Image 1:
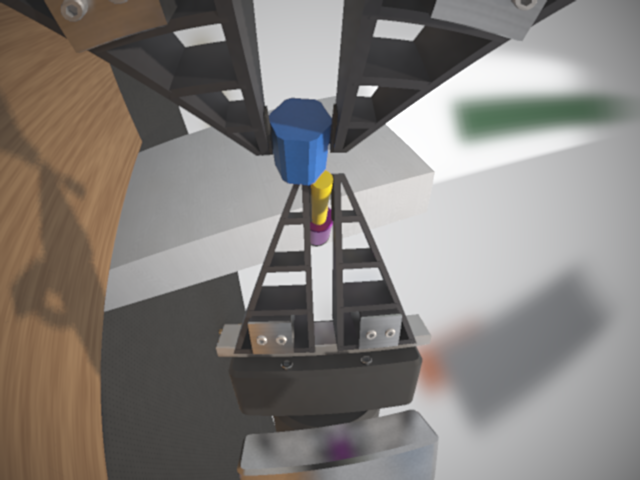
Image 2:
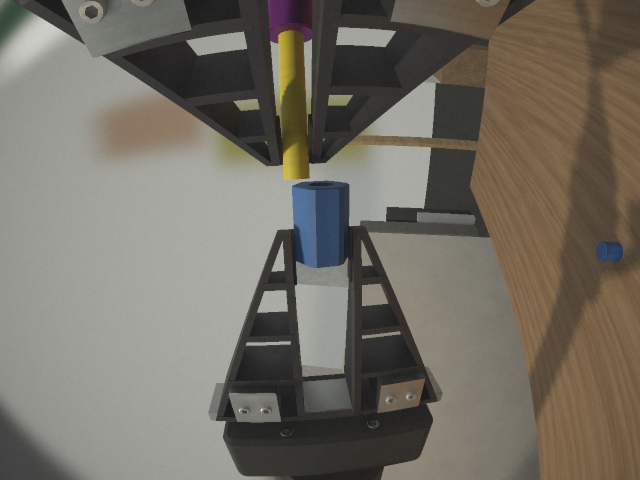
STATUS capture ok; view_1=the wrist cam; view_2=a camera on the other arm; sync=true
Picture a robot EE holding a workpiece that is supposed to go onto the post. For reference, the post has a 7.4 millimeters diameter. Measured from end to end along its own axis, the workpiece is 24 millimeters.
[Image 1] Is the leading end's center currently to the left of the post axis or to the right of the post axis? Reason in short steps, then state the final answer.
Leading end at (300, 164), post at (322, 179)
Gap along the axis ≈ 2.1 mm
Pushed straight on, it lands at (300, 167)
Its miss has a component of 21.6 px to the left
Scale that way ≈ 2.89 px/mm
Offset = 21.6 / 2.89 = 7.5 mm
Final answer: Left

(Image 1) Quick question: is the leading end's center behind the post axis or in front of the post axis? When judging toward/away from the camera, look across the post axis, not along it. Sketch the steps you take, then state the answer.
Image 1: leading end at (300, 164), post at (322, 179)
Image 2: leading end at (320, 184), post at (296, 179)
Let g be the gap along the axis, d the offset away from image 1's camera, and s the offset to the right in image 1
s ≈ -7.5 mm
In image 1 it looks 4.3 mm out along the axis: 0.42 g + 0.9 d + 0.08 s = 4.3
In image 2 it looks 2.0 mm out along the axis: 1.0 g - 0.02 d = 2.0
Solving: g = 2.1 mm, d = 4.5 mm
Final answer: Behind

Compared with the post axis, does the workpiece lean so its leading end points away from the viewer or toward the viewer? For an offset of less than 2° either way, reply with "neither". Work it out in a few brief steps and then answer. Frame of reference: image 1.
Leading end at (300, 164)
20 mm back along its center line: (300, 126)
If it were straight, that would be at (298, 132)
The difference has a component of 5.9 px away from the viewer
At about 2.85 px/mm, that's 5.9 / 2.85 = 2.1 mm
Its tail end leans asin(2.1 / 20) = 6° that way, so its leading end points toward the viewer
Final answer: Toward

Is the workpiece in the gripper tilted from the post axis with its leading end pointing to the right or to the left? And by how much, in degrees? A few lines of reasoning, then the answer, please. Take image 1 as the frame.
Leading end at (300, 164)
20 mm back along its center line: (300, 126)
If it were straight, that would be at (298, 132)
The difference has a component of 1.0 px to the right
At about 3.51 px/mm, that's 1.0 / 3.51 = 0.3 mm
Its tail end leans asin(0.3 / 20) = 1° that way, so its leading end points to the left
Final answer: Left, 1°

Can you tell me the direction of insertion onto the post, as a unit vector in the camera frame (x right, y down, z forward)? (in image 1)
[-0.03, 0.23, 0.97]

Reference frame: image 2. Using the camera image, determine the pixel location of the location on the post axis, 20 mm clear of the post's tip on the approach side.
(300, 246)

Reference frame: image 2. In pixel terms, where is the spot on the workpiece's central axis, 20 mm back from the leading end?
(321, 246)

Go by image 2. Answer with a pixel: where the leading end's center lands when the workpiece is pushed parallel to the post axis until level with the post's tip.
(320, 177)

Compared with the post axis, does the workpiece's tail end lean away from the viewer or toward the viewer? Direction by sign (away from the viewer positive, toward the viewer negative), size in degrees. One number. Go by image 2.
6
